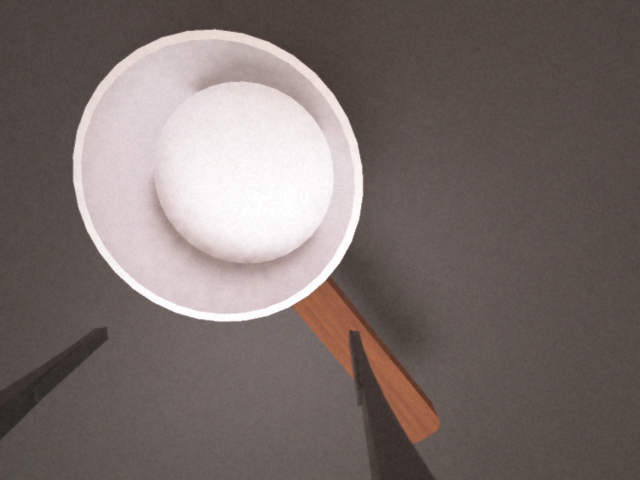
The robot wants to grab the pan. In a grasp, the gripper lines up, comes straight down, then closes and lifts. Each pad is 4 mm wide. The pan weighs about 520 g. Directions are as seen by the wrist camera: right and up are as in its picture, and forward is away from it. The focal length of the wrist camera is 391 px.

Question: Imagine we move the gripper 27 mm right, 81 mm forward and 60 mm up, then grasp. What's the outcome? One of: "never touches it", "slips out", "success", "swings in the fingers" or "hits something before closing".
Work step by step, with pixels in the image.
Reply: Open fingertips: [243, 182] and [388, 184]
Their height above the table: 34 mm
Way in: clear.
The fingers overlap it by 29 mm from their tips.
Width at the pads: 6 mm
Once gripped, the pads press on it head-on.
Weight: about 520 g
Center of mass: [244, 190], 58 mm horizontally from the middle of where it's gripped
The pads can hold that.
Answer: success

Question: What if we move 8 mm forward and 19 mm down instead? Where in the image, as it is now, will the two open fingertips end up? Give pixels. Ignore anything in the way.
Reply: [121, 382] and [346, 384]

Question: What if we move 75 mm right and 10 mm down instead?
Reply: [344, 362] and [584, 365]

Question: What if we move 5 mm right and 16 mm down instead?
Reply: [123, 382] and [363, 385]

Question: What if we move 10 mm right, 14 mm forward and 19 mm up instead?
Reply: [157, 270] and [373, 272]
